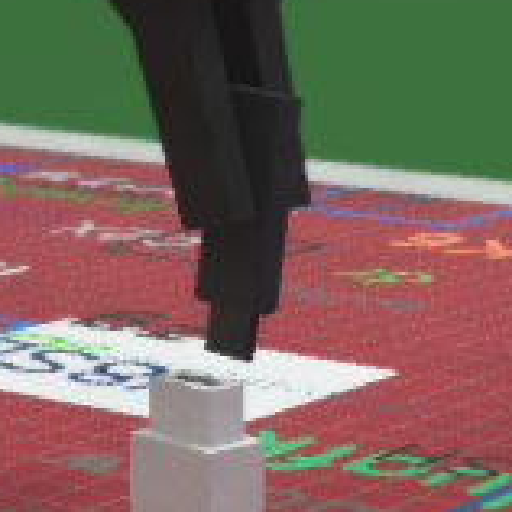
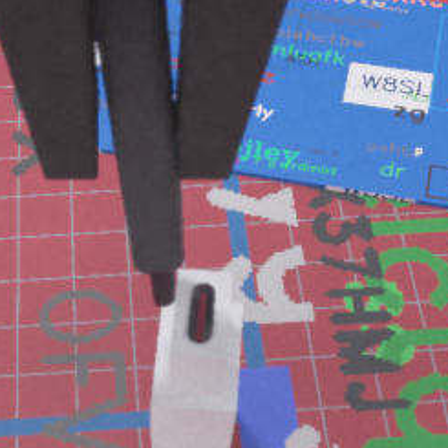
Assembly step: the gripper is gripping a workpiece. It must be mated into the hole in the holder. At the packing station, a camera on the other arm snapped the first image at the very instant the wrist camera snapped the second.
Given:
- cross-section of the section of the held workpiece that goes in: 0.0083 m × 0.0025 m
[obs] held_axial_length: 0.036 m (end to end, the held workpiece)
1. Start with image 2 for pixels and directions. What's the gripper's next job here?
Tilt the workpiece's back end 6° right and 4° to the near side, pivoting on its lower end. Roll it 6° clockwise, as seen from its back end. Move the workpiece 4.5 mm right and 1.9 mm to the near side. Then push it straight in.

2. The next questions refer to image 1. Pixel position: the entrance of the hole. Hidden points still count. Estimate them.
(196, 380)

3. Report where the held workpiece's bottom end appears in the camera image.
(229, 356)

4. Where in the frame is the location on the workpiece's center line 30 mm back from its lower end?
(255, 139)

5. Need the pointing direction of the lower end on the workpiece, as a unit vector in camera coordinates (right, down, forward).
[-0.14, 0.96, 0.25]

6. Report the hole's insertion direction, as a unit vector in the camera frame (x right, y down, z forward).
[-0.02, 0.96, 0.28]

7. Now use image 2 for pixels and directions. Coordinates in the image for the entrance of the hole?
(201, 312)

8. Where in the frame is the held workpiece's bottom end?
(164, 281)

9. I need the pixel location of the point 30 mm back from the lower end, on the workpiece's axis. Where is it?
(132, 8)

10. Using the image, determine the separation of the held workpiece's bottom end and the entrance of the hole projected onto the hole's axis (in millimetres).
3.0 mm

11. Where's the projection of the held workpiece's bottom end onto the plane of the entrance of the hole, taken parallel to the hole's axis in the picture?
(164, 298)

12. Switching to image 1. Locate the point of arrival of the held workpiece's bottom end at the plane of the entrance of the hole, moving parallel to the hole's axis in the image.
(229, 377)

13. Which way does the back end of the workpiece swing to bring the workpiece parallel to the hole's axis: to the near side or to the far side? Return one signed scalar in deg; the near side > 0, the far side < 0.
1
